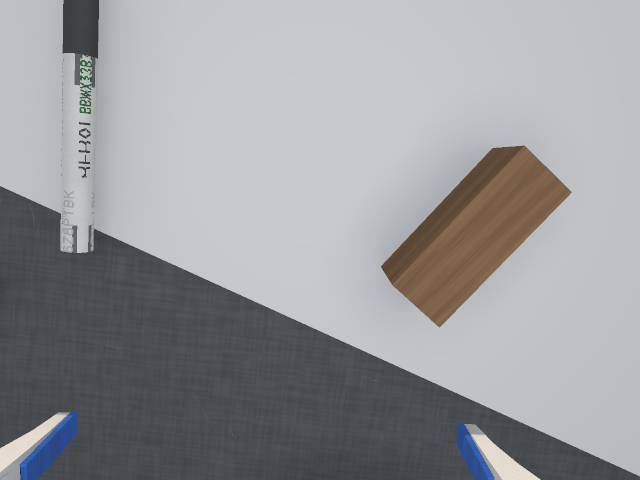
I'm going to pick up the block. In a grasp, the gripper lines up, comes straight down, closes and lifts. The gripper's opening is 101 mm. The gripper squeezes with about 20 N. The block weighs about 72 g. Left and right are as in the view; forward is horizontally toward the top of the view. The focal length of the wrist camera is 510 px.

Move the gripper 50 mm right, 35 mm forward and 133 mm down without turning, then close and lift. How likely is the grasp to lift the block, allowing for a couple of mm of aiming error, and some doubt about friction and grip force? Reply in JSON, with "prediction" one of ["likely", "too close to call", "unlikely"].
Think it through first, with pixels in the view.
Open fingertips: (289, 227) and (485, 234)
Their height above the table: 20 mm
Way in: a finger hits the block at (504, 234).
Answer: {"prediction": "unlikely"}
